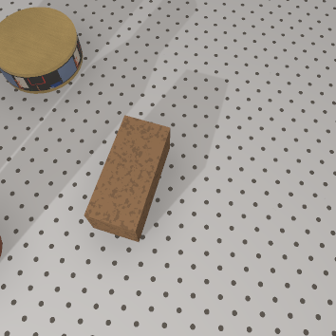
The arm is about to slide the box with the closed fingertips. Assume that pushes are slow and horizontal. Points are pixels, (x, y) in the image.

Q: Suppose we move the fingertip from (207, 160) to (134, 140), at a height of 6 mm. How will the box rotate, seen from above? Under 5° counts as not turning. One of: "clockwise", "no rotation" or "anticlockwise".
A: anticlockwise
